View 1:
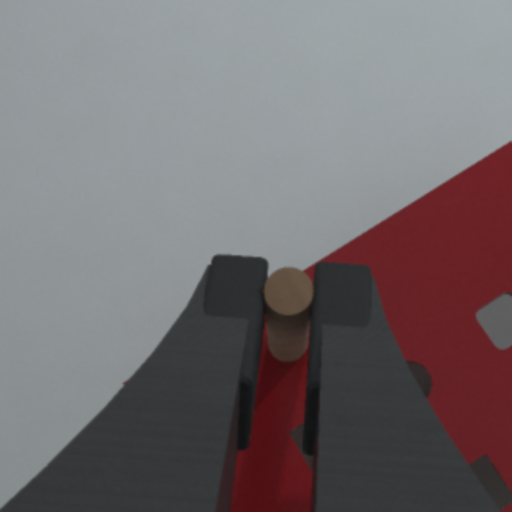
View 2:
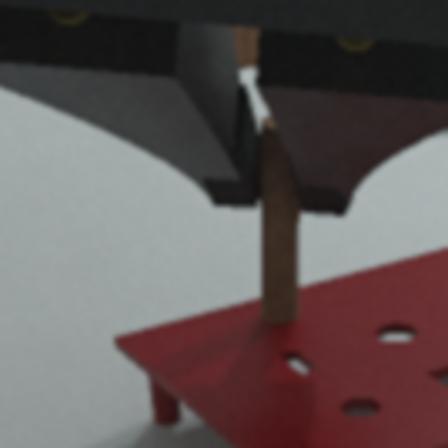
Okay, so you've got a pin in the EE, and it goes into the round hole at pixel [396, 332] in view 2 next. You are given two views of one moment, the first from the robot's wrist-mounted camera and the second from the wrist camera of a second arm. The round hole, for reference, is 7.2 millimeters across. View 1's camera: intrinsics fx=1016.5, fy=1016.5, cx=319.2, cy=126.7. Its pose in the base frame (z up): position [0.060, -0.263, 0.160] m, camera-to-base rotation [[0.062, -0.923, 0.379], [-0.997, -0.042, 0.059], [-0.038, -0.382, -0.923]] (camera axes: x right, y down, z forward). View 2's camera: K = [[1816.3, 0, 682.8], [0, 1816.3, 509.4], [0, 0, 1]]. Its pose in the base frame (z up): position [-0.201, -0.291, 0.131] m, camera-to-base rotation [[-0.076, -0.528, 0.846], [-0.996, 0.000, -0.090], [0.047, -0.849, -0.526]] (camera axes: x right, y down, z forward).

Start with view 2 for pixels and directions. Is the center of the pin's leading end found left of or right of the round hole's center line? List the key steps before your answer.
Tip at x=279, y=315, round hole at x=396, y=332
Gap along the axis ≈ 0.4 mm
Pushed straight in, it lands at x=280, y=317
Its miss has a component of 115.2 px left
Scale that way ≈ 5.86 px/mm
Offset = 115.2 / 5.86 = 19.7 mm
Answer: Left
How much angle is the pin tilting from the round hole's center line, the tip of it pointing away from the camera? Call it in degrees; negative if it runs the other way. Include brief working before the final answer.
If it were straight, the pin would be seen about 64° from end-on
It's seen about 65° from end-on
Its top leans 65 - 64 = 1° farther from the camera, so its tip points closer to the camera
Answer: -1
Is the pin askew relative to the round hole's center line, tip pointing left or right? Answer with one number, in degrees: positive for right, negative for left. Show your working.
Tip at x=279, y=315
30 mm back along its center line: x=280, y=150
If it were straight, that would be at x=267, y=150
The difference has a component of 13.0 px right
At about 6.17 px/mm, that's 13.0 / 6.17 = 2.1 mm
Its top leans asin(2.1 / 30) = 4° that way, so its tip points left
Answer: -4
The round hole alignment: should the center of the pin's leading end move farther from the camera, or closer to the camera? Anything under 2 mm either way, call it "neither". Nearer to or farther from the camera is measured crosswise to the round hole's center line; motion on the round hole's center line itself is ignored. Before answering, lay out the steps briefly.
Tip at x=279, y=315, round hole at x=396, y=332
Gap along the axis ≈ 0.4 mm
Pushed straight in, it lands at x=280, y=317
Its miss has a component of 19.6 px farther from the camera
Scale that way ≈ 2.54 px/mm
Offset = 19.6 / 2.54 = 7.7 mm
Answer: Closer
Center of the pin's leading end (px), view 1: x=287, y=341
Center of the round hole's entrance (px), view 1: x=409, y=383
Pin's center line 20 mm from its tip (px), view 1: x=288, y=315
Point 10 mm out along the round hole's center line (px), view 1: x=412, y=373
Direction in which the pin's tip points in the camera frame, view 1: [-0.03, 0.39, 0.92]
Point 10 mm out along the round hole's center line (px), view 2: x=394, y=279
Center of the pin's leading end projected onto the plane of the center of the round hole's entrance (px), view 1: x=288, y=342
